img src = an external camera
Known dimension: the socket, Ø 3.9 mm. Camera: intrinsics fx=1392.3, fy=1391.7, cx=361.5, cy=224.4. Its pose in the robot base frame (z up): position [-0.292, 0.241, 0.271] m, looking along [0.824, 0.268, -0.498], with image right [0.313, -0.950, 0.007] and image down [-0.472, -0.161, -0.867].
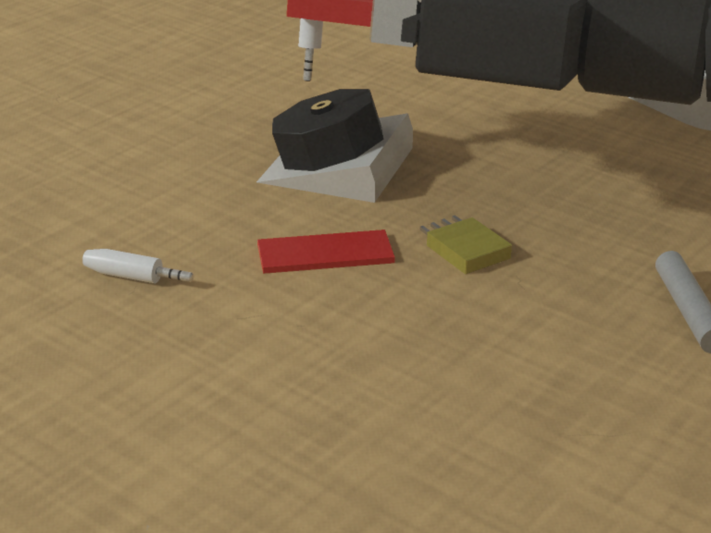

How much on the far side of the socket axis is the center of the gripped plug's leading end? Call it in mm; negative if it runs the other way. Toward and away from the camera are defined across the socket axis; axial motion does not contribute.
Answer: -1
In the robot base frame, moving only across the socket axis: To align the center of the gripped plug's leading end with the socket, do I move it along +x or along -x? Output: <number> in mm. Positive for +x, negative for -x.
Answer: 2
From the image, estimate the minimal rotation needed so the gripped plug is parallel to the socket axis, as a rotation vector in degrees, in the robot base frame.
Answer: [-18, -15, 5]
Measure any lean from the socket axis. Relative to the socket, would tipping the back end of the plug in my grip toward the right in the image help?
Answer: No
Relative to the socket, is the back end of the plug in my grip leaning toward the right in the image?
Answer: Yes
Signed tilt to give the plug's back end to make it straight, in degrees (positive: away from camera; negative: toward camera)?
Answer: -6.5°
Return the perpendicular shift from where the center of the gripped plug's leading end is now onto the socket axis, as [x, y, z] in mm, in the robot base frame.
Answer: [2.0, -1.5, 0.5]
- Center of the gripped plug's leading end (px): (307, 80)
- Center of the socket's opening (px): (321, 104)
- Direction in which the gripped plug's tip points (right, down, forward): [-0.09, 0.96, 0.26]
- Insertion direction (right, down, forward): [0.29, 0.88, 0.39]
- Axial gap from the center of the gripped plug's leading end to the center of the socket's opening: 12 mm
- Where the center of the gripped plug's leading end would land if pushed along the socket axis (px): (316, 107)
